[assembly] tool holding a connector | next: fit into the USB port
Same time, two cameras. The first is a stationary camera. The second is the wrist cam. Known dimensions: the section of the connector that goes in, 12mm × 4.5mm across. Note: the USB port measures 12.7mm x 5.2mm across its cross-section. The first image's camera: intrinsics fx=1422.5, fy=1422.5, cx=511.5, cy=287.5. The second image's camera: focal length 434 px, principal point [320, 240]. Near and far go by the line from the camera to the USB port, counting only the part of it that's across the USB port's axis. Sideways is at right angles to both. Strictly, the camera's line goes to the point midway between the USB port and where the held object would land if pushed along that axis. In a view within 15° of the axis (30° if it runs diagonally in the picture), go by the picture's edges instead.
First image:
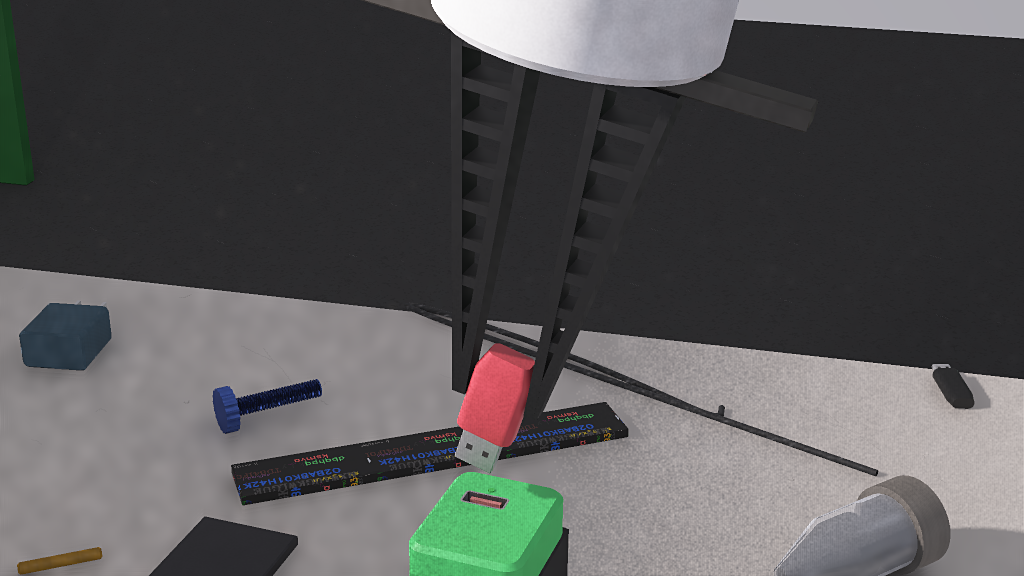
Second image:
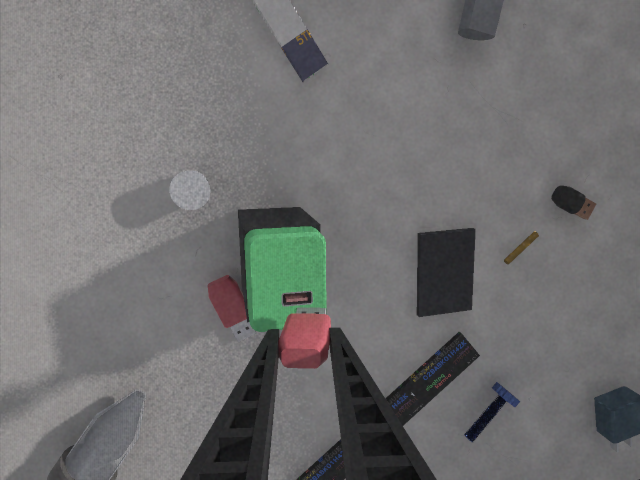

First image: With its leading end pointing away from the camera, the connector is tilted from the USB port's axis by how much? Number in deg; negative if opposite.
6
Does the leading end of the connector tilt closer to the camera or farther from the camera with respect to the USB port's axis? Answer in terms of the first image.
farther
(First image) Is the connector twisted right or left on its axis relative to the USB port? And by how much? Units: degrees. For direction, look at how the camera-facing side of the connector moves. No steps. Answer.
0°
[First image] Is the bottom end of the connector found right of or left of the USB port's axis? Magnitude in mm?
left, 3.0 mm
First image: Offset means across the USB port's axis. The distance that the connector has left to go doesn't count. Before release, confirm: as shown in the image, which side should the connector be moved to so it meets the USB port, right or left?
Right
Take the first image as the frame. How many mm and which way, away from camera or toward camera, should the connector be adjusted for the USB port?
3.8 mm toward the camera.
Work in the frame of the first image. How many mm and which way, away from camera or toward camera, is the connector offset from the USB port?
3.8 mm away from the camera.
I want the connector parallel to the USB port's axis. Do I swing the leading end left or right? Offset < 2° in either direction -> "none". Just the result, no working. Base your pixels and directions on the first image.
right
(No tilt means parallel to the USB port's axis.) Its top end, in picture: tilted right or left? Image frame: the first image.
right
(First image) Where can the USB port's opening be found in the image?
[484, 500]
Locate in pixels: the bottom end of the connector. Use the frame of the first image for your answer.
[474, 461]
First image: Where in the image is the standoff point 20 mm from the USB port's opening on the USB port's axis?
[485, 442]
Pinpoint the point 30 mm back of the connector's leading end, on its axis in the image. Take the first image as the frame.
[503, 381]
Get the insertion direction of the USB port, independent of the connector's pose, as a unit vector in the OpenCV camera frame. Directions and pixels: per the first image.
[-0.01, 0.91, 0.42]
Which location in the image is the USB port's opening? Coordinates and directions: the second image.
[297, 298]
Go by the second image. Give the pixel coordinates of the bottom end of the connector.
[311, 312]
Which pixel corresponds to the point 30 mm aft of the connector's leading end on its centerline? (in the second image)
[303, 345]
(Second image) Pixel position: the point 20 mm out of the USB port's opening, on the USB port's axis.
[305, 316]
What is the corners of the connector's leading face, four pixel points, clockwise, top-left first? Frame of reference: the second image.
[297, 307], [325, 307], [325, 317], [297, 317]
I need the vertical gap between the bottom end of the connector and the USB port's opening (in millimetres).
11.0 mm
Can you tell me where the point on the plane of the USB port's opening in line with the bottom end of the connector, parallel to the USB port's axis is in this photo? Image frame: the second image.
[306, 302]
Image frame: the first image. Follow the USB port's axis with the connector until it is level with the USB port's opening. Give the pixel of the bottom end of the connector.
[474, 493]
